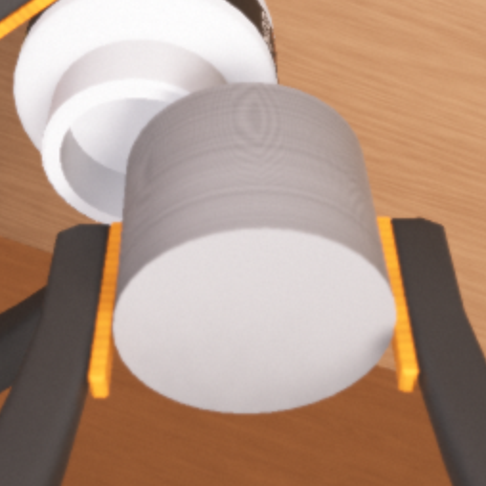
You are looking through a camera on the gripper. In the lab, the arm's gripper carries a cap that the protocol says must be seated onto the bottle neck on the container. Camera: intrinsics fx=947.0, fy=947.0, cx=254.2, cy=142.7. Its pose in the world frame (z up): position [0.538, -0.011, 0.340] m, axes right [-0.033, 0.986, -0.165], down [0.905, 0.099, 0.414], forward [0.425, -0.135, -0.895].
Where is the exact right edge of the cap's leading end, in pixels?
[362, 180]
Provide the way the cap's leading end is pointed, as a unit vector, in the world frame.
[-0.25, -0.22, -0.94]
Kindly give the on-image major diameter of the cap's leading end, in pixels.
238 px
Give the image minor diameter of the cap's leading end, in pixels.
178 px
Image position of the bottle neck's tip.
[140, 162]
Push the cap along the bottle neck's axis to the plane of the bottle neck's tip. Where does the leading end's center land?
[245, 159]
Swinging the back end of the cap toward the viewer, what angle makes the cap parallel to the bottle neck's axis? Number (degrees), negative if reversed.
0.4
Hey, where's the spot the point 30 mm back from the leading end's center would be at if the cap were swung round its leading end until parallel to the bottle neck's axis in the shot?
[249, 328]
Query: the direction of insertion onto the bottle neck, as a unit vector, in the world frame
[-0.24, -0.19, -0.95]
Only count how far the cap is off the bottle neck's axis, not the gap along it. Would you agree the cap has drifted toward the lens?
Yes
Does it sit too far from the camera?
No.
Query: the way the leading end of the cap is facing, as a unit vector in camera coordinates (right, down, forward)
[-0.05, -0.64, 0.77]
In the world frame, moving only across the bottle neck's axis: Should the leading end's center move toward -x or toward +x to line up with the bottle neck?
+x
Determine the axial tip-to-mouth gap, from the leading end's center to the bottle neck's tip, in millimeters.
4.3 mm
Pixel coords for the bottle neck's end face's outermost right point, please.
[234, 166]
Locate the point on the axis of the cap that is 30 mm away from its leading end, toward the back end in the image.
[255, 329]
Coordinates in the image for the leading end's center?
[245, 177]
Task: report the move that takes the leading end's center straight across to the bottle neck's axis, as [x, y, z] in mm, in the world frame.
[0.9, -16.3, 3.1]
